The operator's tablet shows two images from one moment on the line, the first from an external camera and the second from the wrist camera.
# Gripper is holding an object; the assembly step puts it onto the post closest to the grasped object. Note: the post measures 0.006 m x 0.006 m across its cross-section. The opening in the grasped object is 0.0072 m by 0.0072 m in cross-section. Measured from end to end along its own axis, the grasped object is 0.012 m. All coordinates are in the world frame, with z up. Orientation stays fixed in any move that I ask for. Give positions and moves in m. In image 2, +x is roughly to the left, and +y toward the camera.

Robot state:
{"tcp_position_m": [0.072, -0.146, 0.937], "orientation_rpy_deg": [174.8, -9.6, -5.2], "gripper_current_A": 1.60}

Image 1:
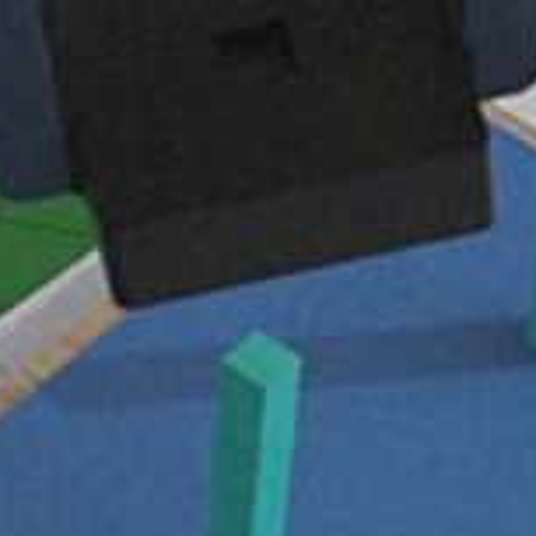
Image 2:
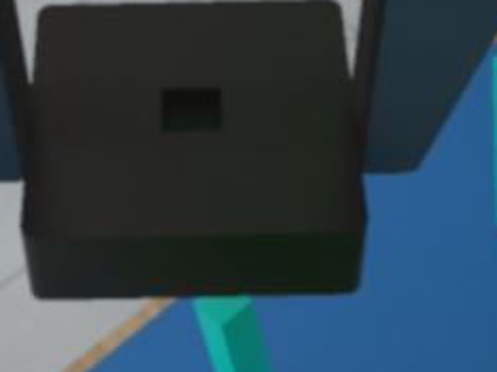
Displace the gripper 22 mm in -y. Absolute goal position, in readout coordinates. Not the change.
[0.072, -0.168, 0.937]

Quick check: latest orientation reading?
[174.8, -9.6, -5.2]

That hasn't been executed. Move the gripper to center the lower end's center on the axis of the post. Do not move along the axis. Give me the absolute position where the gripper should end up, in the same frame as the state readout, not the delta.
[0.073, -0.148, 0.937]
